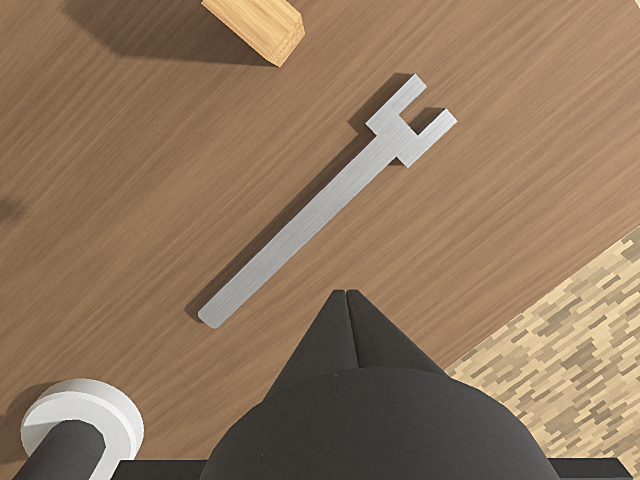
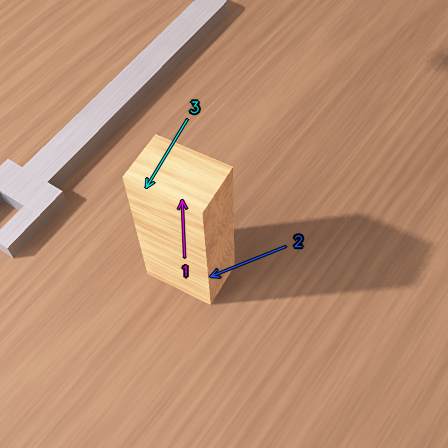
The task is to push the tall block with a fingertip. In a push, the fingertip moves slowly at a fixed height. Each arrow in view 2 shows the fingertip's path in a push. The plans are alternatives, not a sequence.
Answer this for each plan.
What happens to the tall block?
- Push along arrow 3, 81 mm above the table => It starts to tip over.
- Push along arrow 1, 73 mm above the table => It starts to tip over.
